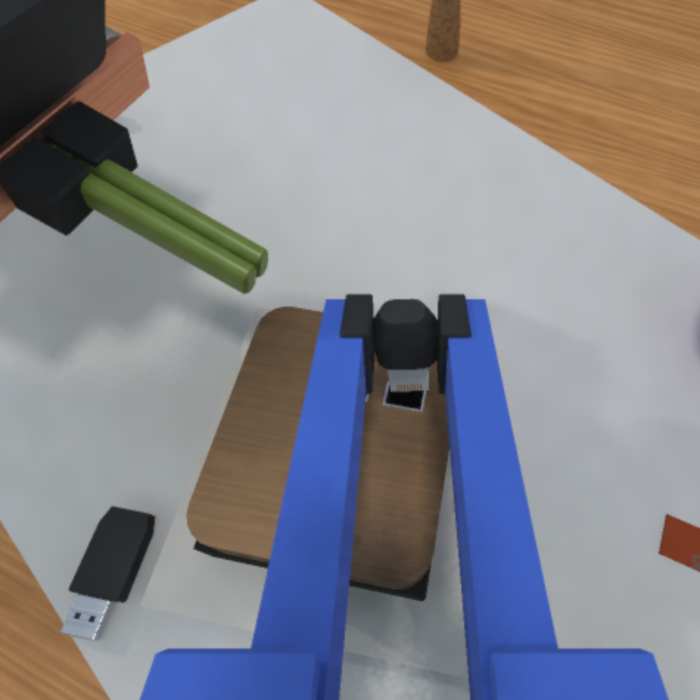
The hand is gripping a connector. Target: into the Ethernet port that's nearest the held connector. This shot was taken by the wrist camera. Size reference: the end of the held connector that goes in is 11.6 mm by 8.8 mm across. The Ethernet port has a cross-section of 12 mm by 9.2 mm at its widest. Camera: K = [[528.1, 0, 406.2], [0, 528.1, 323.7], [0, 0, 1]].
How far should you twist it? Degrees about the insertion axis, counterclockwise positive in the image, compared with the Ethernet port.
-10.6
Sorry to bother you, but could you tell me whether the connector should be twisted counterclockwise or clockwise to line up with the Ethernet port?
Clockwise
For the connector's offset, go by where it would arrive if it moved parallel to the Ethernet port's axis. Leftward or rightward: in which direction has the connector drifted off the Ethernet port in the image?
Rightward
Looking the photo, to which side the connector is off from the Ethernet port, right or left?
Right
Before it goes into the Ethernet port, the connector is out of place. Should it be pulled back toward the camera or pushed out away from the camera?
Pushed out
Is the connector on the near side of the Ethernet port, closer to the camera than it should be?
Yes
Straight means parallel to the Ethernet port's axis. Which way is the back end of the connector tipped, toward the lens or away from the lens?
Away from the lens
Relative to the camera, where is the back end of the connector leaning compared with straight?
Away from the camera
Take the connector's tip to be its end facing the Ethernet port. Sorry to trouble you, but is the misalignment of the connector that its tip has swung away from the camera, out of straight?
No
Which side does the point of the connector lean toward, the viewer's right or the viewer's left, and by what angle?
The viewer's right, 5.0°
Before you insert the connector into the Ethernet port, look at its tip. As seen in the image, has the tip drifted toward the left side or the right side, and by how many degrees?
The right side, 5.0 degrees
